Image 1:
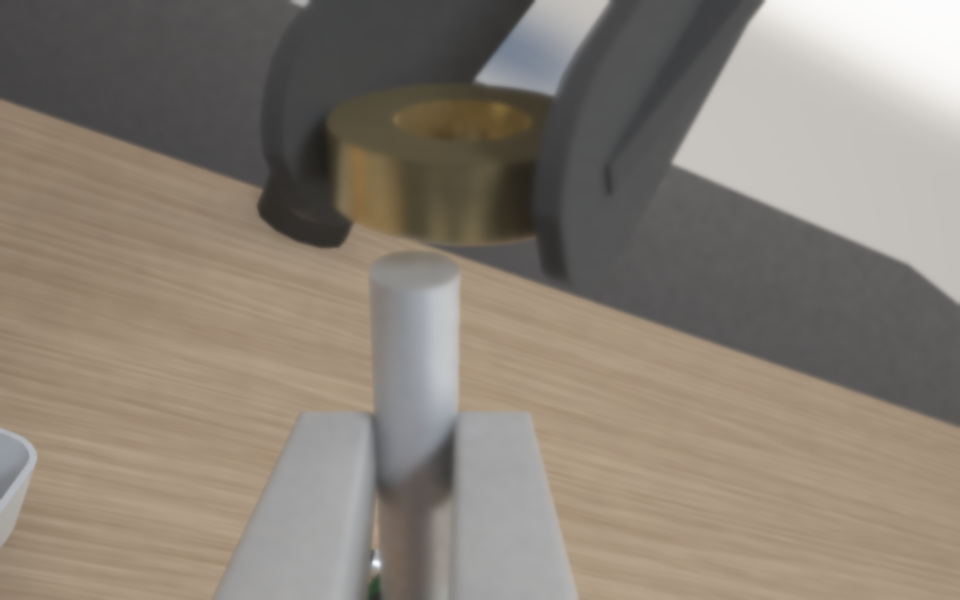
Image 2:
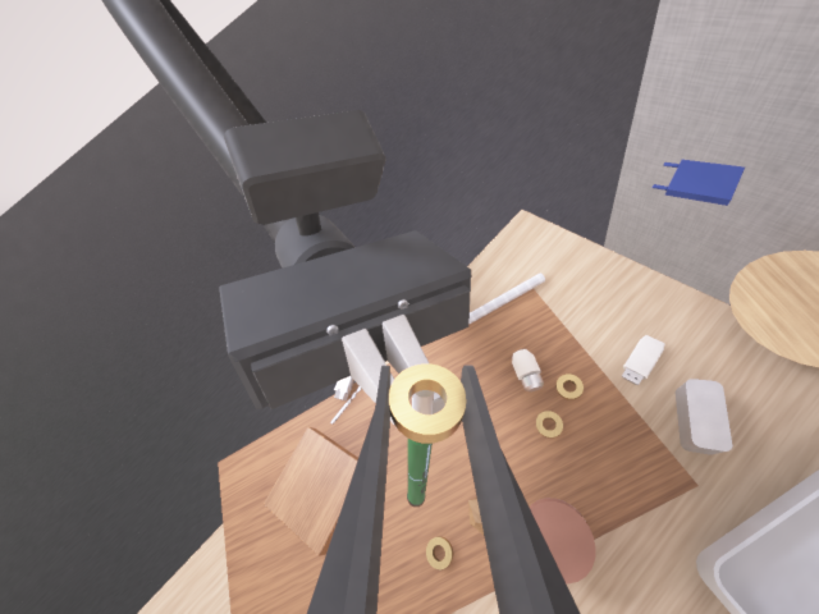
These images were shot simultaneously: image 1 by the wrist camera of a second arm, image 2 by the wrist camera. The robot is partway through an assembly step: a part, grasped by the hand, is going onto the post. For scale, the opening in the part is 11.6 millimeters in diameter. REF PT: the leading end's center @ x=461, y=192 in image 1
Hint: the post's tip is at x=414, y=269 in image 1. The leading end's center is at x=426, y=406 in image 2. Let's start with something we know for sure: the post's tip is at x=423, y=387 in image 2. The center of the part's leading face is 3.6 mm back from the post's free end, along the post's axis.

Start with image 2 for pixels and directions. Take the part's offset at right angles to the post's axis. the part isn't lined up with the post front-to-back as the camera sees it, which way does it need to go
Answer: back, away from the camera

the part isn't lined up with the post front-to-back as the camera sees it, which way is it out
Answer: forward, toward the camera

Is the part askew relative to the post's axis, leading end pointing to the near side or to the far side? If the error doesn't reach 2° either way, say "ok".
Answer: ok

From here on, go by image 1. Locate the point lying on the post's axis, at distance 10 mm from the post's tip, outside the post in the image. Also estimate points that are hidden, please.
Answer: x=412, y=152

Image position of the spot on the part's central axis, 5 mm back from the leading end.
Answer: x=462, y=137

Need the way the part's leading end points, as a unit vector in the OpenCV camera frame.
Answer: [-0.02, 0.88, 0.47]

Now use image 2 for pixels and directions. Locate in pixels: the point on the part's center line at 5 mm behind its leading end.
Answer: x=427, y=399

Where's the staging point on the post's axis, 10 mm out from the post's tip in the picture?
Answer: x=424, y=371

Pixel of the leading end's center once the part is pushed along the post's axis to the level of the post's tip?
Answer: x=426, y=412

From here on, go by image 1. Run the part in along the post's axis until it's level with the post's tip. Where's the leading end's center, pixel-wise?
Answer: x=461, y=231

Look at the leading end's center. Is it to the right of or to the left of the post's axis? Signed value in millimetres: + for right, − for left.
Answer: 4.0

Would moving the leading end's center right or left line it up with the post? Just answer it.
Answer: Left
